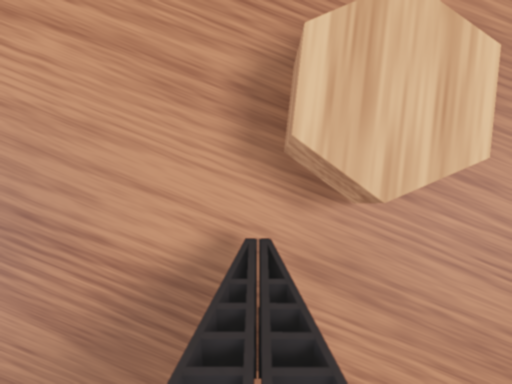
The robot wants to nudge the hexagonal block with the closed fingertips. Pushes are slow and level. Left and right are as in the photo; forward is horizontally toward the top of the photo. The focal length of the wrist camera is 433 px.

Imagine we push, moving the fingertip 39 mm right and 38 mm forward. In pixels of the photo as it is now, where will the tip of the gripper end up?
(395, 129)

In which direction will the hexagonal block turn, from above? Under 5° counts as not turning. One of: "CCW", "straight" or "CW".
CCW
